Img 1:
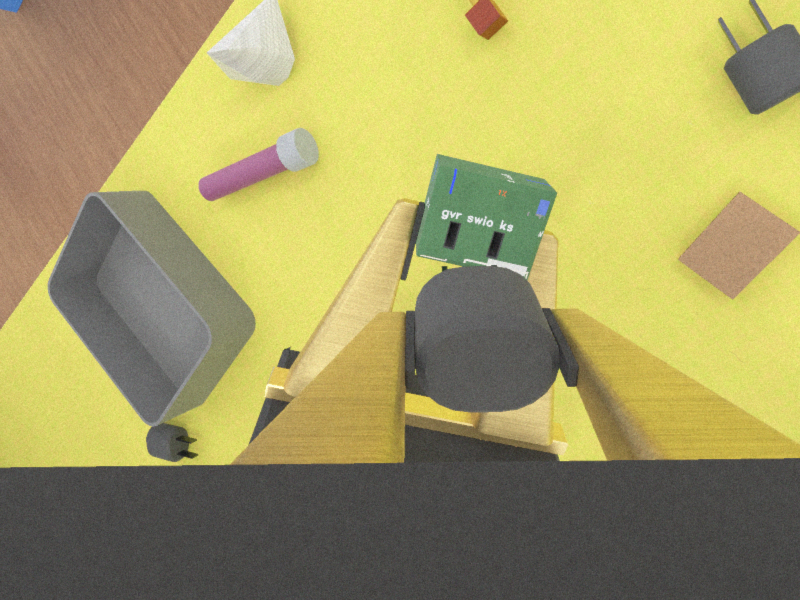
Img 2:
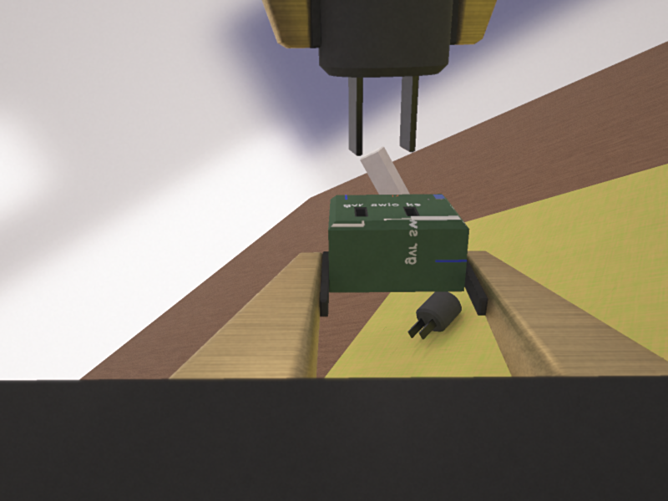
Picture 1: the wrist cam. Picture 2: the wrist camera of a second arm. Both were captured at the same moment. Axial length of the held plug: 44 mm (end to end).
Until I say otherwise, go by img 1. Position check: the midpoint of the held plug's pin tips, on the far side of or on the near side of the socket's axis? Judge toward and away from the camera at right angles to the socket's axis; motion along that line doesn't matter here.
far side
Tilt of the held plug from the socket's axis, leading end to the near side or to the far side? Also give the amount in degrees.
2° to the near side
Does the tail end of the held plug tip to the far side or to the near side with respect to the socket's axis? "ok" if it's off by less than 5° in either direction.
ok
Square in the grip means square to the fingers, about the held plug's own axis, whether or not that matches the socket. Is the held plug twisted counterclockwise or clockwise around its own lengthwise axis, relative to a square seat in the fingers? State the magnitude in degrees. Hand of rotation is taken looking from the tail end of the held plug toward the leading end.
0°
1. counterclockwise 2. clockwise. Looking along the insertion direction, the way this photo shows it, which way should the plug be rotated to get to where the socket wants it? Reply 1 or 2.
2
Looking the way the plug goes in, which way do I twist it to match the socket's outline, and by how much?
Clockwise, 15°
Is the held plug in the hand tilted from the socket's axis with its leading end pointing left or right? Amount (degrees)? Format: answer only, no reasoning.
1° right
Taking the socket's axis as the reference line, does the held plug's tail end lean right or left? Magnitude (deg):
1° left
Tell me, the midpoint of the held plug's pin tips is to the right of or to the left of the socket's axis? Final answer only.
left
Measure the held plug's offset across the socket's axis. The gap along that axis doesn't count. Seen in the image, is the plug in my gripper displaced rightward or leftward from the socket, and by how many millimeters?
Leftward, 4 mm
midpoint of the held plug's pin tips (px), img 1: [468, 275]
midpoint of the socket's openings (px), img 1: [473, 240]
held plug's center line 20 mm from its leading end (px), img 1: [476, 312]
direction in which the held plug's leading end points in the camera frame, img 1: [0.02, -0.44, 0.90]
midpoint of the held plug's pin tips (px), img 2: [381, 151]
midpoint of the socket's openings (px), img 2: [386, 211]
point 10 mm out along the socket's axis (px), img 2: [386, 172]
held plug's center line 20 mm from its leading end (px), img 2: [383, 60]
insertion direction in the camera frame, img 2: [0.01, 0.94, 0.35]
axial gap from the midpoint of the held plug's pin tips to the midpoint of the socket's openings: 16 mm
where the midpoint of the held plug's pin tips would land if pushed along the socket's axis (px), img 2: [380, 217]
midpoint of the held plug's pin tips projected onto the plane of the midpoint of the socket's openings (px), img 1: [463, 254]
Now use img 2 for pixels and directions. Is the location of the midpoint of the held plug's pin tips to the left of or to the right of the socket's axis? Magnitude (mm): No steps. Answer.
1 mm left
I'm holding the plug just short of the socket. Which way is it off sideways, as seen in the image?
Left.
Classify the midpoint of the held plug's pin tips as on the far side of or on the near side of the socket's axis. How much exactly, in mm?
5 mm to the near side
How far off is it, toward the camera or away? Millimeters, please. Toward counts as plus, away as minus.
+5 mm
